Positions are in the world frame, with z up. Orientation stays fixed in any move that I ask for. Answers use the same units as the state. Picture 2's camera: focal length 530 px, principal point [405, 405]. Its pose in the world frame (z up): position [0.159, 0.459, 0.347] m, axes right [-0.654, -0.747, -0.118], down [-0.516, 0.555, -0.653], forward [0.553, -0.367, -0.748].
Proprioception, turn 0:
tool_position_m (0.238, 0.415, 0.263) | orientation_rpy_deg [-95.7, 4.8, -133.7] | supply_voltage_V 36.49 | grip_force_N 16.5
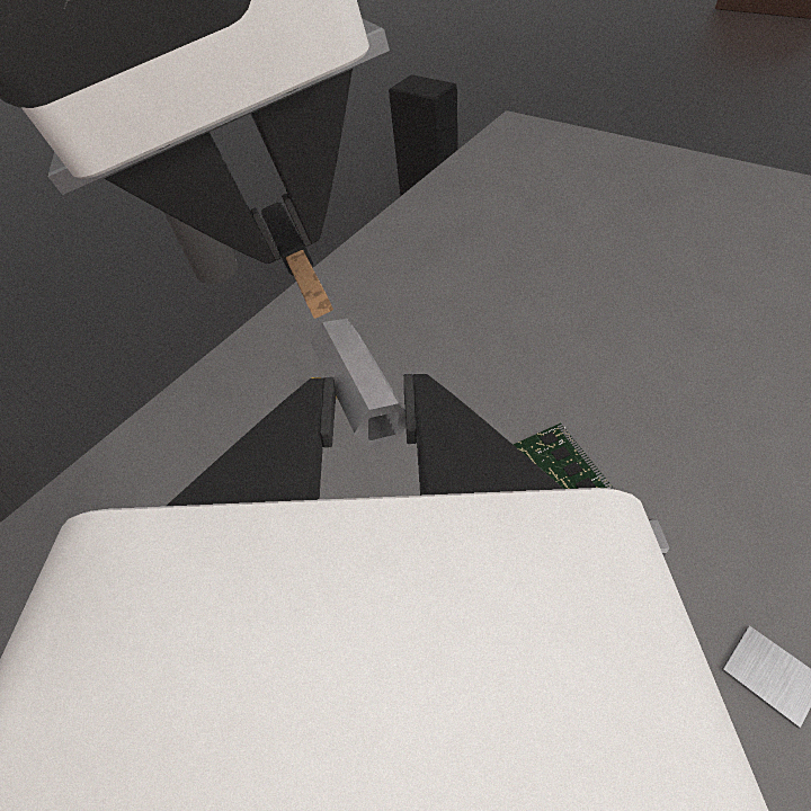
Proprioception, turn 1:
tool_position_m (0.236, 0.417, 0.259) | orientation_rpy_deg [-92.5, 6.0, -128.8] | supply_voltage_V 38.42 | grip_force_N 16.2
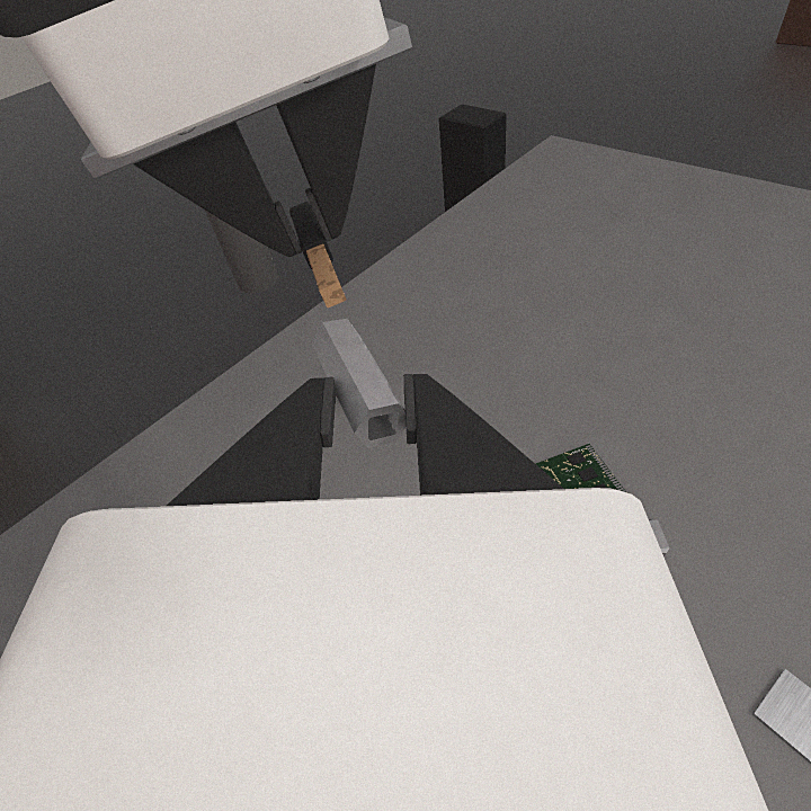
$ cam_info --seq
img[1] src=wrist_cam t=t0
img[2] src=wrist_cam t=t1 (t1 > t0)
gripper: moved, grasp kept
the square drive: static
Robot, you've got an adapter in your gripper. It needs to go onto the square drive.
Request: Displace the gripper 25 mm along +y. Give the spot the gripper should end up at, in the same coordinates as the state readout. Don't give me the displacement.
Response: (0.236, 0.442, 0.259)

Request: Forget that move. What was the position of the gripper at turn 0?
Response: (0.238, 0.415, 0.263)

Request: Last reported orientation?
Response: [-92.5, 6.0, -128.8]
